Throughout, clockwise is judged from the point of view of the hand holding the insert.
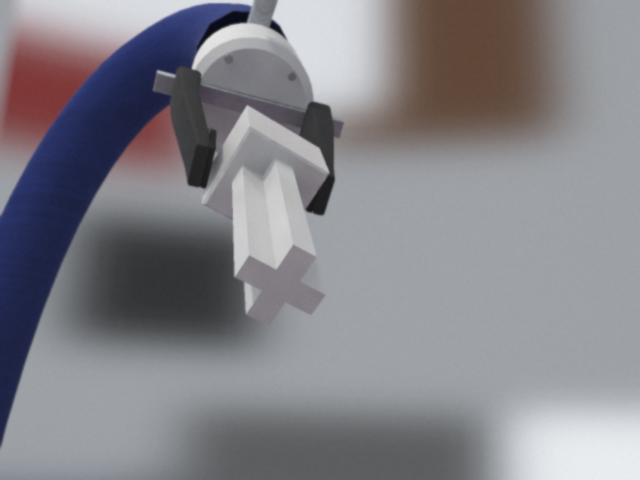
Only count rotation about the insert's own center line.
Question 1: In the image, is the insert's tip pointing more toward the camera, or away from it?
toward
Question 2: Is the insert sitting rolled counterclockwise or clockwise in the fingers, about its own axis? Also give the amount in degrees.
counterclockwise, 17°
